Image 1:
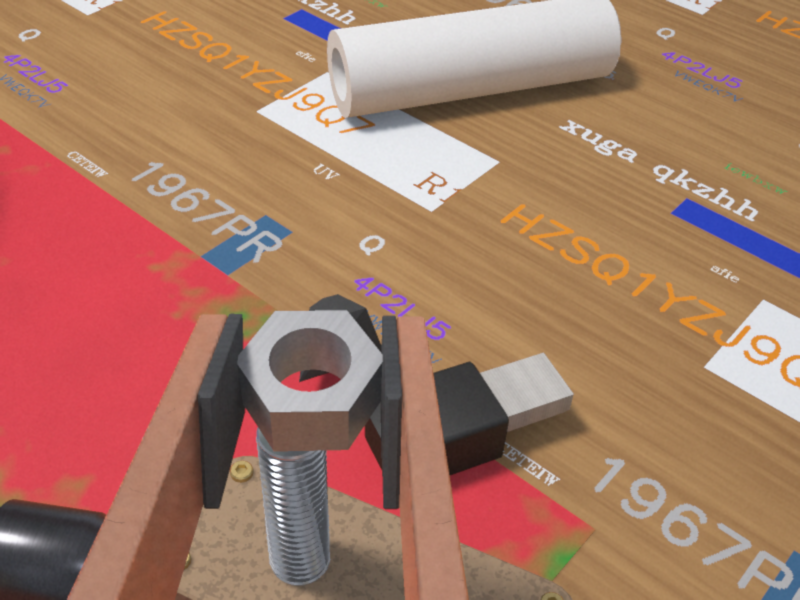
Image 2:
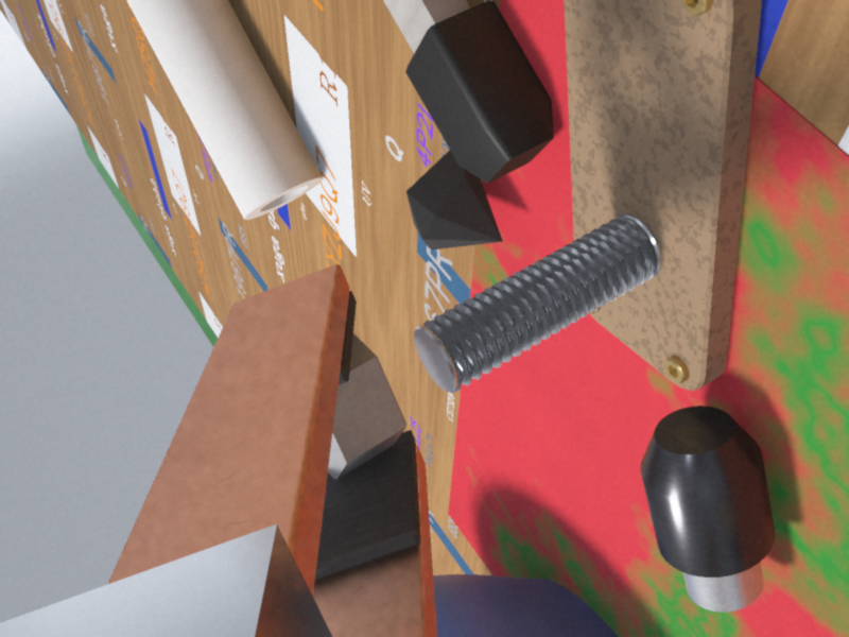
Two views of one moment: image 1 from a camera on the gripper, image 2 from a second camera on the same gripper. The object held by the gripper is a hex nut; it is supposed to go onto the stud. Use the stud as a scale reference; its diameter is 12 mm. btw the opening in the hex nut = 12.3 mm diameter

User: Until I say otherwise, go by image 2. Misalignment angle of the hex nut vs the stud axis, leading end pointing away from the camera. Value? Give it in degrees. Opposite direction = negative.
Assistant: 3
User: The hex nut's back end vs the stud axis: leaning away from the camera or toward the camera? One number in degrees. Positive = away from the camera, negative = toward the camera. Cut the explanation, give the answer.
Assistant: -3
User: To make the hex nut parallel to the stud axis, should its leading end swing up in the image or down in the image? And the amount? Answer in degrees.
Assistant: 1° down
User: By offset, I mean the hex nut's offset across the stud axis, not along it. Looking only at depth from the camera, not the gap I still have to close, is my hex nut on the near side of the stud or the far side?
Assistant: It's on the near side.
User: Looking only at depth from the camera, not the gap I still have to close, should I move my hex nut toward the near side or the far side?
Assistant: Toward the far side.
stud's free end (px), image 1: [291, 430]
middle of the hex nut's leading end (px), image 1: [312, 400]
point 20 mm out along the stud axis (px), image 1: [285, 349]
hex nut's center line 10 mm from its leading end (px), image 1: [310, 359]
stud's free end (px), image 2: [433, 360]
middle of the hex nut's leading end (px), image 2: [364, 380]
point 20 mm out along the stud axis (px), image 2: [320, 424]
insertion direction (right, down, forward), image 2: [0.83, -0.46, 0.33]
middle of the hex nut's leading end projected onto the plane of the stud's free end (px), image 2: [434, 341]
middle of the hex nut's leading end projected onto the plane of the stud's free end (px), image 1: [314, 447]
